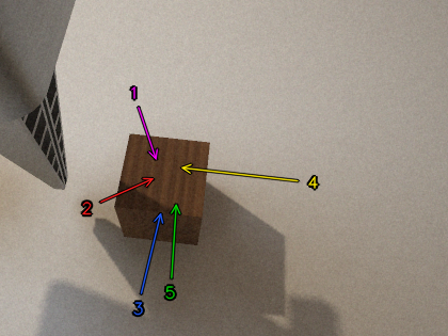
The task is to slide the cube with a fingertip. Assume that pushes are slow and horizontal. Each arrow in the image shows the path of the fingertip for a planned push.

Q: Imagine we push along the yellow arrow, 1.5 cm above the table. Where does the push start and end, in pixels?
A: From [297, 180] to [182, 167]

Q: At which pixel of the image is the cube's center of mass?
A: [165, 191]

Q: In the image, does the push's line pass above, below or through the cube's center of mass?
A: Above it

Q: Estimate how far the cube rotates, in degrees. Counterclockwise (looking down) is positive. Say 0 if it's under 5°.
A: 22
